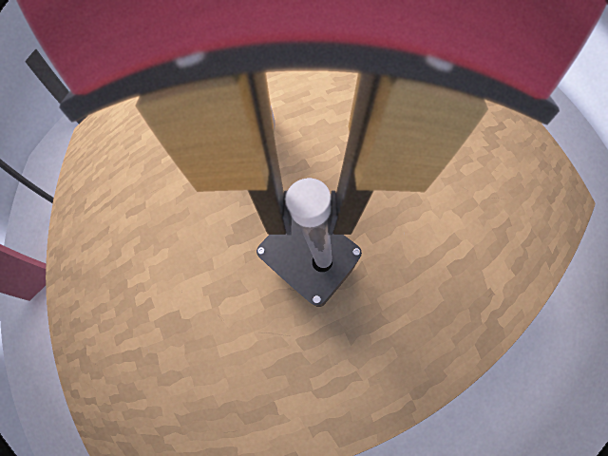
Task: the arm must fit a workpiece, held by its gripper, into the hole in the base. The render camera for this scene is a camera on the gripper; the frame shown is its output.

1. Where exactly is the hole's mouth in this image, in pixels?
(322, 262)
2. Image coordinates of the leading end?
(323, 259)
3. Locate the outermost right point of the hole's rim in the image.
(332, 261)
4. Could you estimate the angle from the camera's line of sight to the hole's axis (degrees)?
12°
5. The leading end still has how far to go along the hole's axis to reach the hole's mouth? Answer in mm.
Unclear from nearly end-on: probably 0 to 7 mm. A side view would help.
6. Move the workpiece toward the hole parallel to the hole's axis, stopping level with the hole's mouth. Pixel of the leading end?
(323, 260)
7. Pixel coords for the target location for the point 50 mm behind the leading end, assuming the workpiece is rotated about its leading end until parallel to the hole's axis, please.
(322, 241)
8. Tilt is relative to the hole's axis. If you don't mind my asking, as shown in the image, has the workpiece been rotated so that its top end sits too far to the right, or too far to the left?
Its top end sits 2° too far to the left.
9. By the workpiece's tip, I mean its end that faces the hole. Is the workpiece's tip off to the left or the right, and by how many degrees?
The right, 2°
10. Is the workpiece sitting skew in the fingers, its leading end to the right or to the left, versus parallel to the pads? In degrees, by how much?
Right, 7°
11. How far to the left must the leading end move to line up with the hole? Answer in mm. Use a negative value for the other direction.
1.2
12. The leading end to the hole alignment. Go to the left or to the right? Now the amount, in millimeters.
Left, 1.2 mm
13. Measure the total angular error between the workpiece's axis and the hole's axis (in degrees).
2°
